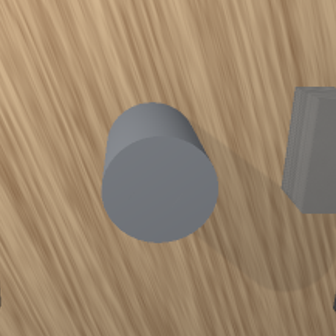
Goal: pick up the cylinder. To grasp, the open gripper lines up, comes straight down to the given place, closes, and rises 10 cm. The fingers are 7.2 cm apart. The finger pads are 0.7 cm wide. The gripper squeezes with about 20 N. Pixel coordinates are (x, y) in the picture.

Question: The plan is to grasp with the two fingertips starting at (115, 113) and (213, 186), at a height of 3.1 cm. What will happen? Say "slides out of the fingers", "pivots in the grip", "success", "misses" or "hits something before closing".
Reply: success
